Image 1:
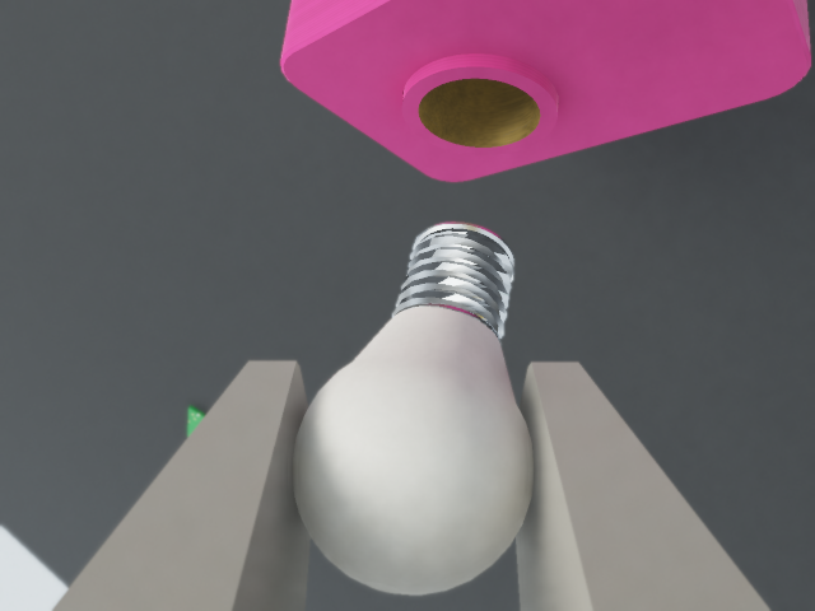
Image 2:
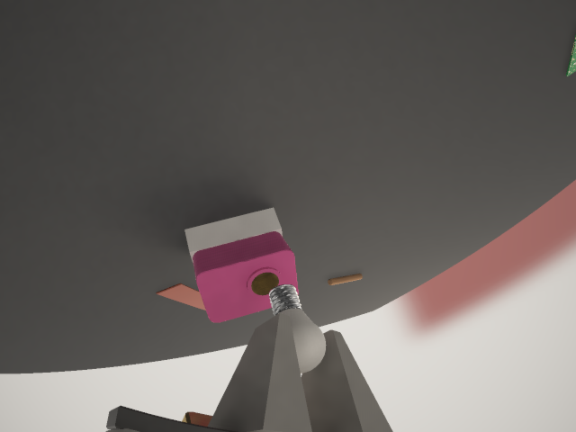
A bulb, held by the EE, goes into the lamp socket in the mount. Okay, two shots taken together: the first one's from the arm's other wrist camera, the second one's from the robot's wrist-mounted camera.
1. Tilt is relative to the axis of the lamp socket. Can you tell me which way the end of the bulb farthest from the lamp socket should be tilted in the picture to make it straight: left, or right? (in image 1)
Right
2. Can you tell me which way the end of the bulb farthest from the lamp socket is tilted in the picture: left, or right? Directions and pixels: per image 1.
Left
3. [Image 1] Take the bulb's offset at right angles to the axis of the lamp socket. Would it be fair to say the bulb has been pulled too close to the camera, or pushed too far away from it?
pushed
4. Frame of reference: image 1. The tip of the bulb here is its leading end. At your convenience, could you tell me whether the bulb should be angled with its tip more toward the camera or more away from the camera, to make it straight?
Toward
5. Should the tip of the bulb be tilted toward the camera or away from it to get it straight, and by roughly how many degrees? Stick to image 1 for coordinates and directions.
Toward the camera, 20°
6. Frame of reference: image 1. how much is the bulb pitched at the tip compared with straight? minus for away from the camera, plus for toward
-20°
